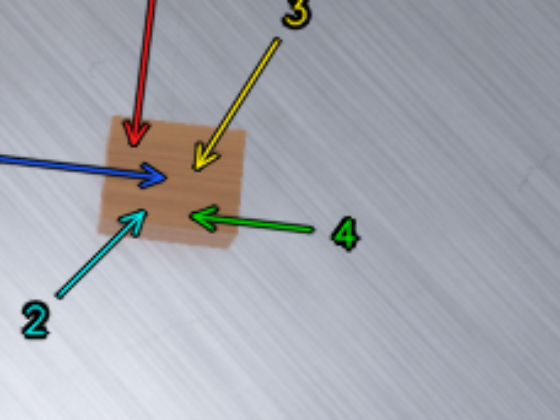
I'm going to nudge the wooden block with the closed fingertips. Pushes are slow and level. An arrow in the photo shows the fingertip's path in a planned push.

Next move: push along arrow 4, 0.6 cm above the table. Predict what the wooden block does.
It slides, and turns clockwise by about 20° (seen from above).
